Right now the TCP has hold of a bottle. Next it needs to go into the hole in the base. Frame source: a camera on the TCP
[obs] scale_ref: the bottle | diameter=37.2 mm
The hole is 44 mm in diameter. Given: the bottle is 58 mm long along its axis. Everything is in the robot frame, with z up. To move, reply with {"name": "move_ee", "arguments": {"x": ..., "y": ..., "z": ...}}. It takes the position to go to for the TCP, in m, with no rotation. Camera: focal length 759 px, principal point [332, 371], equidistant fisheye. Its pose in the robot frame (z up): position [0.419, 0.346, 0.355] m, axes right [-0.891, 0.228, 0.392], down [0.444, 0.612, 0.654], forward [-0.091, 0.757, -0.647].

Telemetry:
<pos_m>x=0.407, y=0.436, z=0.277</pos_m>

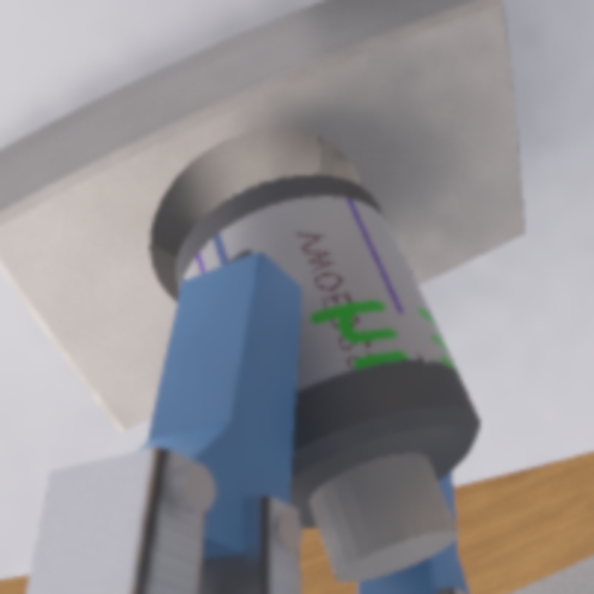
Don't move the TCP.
{"name": "move_ee", "arguments": {"x": 0.407, "y": 0.436, "z": 0.277}}
